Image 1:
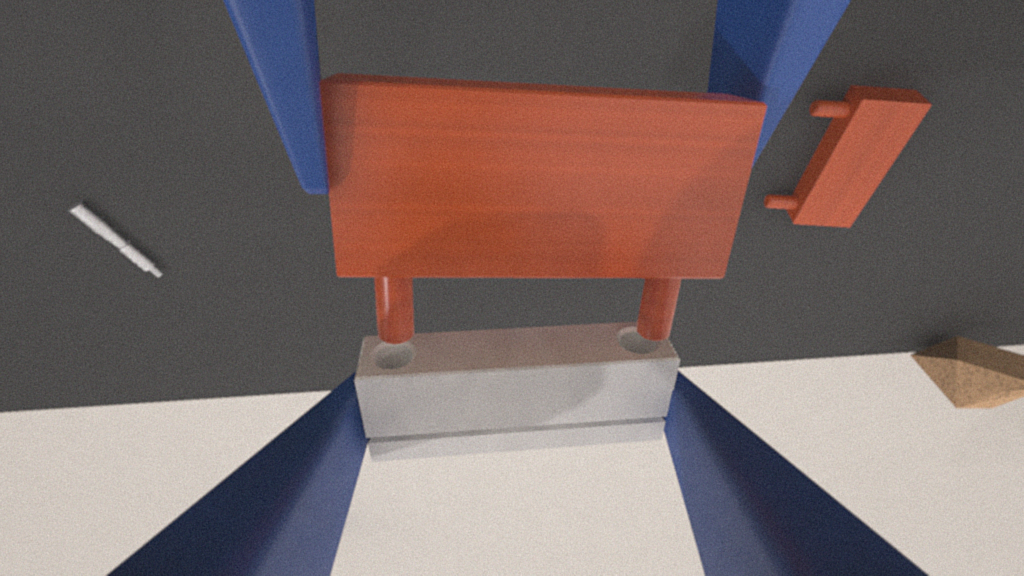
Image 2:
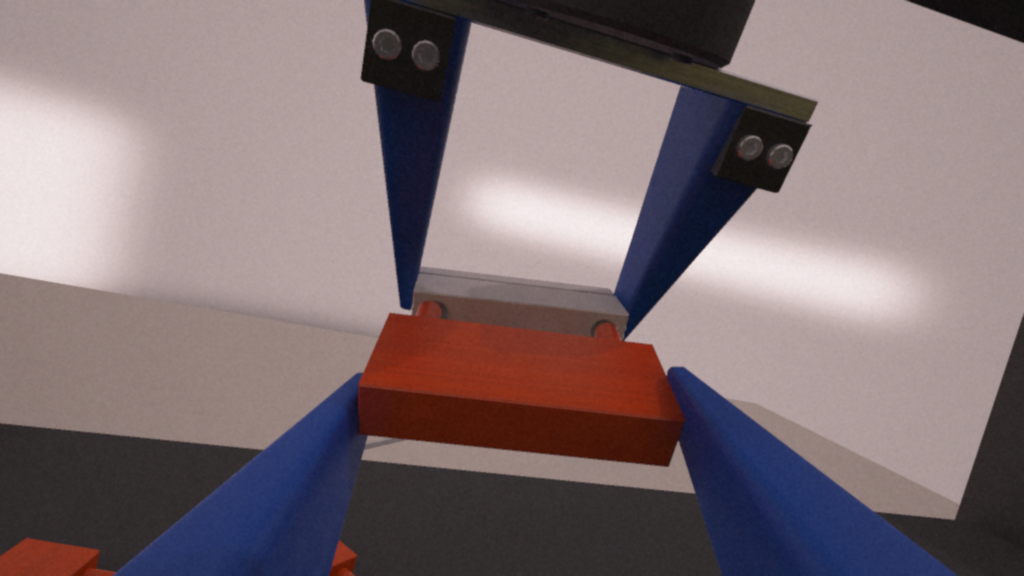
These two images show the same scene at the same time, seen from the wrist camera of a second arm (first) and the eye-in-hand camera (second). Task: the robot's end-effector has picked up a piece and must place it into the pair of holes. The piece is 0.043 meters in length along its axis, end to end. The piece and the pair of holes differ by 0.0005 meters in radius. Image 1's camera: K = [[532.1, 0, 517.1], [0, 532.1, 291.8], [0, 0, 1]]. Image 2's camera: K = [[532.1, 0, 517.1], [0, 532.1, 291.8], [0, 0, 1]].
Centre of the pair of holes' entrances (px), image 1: (518, 346)
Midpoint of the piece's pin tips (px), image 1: (528, 335)
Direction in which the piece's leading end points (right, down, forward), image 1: [-0.06, 0.90, 0.44]
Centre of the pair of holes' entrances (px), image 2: (520, 324)
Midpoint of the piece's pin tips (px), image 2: (518, 320)
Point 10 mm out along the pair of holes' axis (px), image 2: (524, 339)
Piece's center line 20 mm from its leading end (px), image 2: (519, 363)
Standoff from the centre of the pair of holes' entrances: 5 mm
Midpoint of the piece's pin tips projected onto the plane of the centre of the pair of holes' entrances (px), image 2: (517, 313)
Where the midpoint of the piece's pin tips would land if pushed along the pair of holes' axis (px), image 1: (527, 356)
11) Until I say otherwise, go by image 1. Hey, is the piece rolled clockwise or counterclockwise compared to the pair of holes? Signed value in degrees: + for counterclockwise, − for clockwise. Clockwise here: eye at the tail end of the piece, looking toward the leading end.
1
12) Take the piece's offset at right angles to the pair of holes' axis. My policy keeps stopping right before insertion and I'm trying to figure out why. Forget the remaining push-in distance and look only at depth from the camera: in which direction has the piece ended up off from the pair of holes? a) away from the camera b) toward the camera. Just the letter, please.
b
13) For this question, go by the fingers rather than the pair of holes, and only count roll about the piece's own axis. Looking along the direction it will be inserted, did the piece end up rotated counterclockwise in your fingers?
No
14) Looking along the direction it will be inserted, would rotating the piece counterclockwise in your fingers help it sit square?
Yes
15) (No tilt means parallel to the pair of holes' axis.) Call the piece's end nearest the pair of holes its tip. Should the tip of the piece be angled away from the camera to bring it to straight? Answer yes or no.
yes
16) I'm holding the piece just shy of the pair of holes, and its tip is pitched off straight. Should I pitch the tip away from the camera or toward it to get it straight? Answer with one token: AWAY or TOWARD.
AWAY
